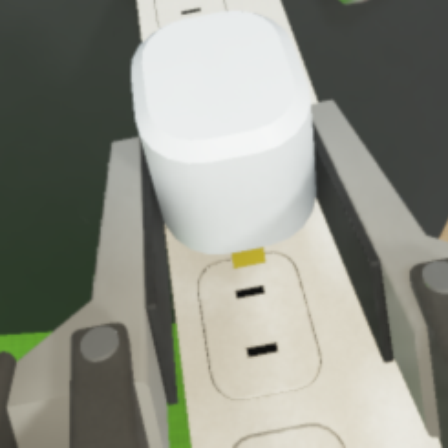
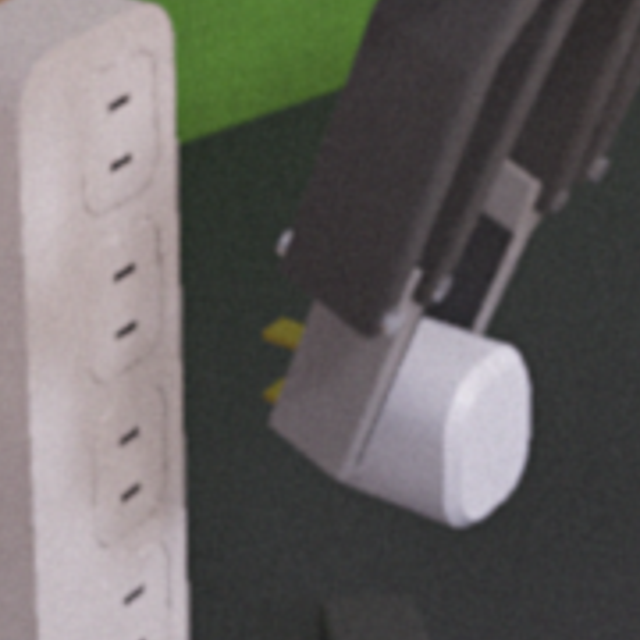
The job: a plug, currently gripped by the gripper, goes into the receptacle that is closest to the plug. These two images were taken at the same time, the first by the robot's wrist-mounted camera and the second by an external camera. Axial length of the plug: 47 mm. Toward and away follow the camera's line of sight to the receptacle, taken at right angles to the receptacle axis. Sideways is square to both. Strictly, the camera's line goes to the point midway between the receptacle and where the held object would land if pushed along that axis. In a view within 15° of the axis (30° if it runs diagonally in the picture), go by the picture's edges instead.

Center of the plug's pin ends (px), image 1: (242,232)
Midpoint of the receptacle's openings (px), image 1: (256,320)
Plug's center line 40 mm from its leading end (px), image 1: (220,100)
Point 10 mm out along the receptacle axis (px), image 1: (252,297)
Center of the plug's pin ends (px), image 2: (272,358)
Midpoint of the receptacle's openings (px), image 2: (125,301)
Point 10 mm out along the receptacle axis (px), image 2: (165,316)
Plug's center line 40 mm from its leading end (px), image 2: (458,427)
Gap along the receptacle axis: 35.4 mm
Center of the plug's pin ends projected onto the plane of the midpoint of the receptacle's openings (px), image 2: (124,302)
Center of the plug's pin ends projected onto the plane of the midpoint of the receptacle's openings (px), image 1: (257,319)
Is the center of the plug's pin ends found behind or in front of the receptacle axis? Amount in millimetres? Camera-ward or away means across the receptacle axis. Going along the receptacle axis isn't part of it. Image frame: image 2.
In front, 0.2 mm
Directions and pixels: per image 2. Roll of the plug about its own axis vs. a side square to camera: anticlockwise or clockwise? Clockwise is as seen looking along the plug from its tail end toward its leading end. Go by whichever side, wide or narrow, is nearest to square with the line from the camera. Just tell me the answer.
Anticlockwise
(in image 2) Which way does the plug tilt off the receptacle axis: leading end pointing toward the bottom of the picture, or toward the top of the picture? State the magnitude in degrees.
0°
